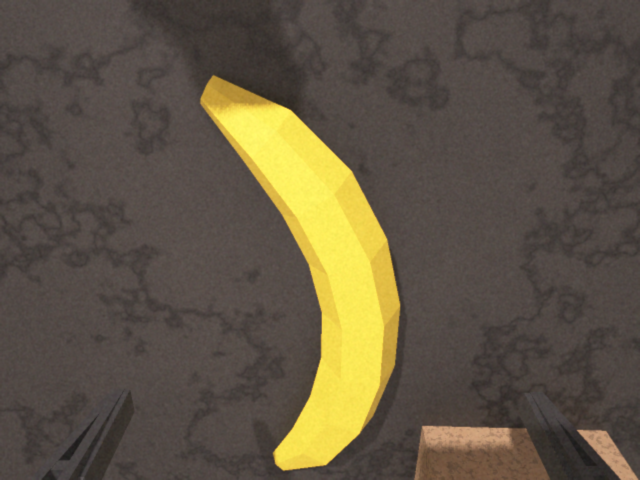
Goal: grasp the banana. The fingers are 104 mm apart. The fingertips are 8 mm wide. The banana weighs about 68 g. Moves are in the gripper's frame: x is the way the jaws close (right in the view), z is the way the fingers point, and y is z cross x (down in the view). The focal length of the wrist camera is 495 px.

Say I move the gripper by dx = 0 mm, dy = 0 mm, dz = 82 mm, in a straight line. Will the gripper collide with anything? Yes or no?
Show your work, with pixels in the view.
Path of the gripper's tip: (326, 401) to (326, 261)
Height above the table: 63 mm to -19 mm
After 64 mm, a finger hits the table at (464, 275).
Answer: Yes

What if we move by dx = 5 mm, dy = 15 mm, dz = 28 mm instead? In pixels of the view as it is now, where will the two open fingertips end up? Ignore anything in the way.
(185, 375) and (499, 377)
